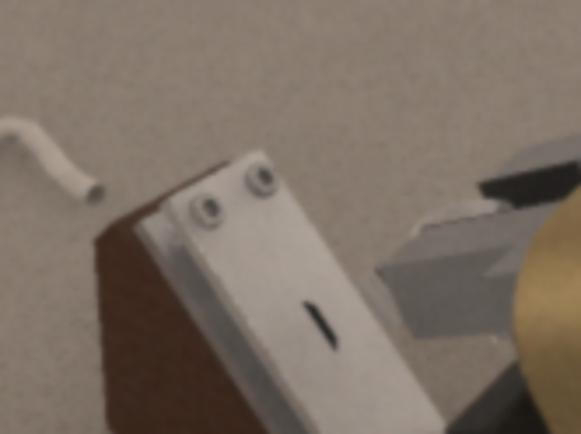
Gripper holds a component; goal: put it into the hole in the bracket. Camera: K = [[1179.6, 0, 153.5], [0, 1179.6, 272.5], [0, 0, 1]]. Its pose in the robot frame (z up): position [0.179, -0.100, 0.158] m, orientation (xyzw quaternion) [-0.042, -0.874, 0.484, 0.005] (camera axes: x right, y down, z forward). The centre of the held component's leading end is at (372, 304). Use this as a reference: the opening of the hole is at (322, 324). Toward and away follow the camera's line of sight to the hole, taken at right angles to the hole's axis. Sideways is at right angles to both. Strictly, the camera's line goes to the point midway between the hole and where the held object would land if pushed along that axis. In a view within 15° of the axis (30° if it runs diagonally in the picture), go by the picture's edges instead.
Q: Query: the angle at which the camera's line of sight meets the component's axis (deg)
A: 46.6°
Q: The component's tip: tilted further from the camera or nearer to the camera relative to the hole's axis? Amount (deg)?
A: Nearer, 1.3°
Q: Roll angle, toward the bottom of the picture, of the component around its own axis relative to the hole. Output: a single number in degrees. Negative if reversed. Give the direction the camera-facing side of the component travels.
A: 3.2
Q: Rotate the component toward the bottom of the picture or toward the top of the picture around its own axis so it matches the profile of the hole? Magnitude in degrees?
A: Up, 3.2°
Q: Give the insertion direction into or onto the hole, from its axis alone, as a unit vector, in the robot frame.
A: [0.46, -0.51, -0.72]
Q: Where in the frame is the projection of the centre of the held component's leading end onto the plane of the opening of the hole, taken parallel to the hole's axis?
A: (347, 318)
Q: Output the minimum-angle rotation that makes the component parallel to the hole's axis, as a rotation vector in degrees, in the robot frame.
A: [-1, 0, -1]
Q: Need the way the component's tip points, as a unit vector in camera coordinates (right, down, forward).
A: [-0.48, 0.40, 0.78]
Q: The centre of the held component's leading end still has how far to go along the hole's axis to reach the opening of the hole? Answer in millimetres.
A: 7.4 mm
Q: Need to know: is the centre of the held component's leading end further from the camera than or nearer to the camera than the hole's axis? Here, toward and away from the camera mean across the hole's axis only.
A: Further
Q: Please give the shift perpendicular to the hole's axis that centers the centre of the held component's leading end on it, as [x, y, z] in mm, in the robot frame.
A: [5.2, 3.0, 1.2]
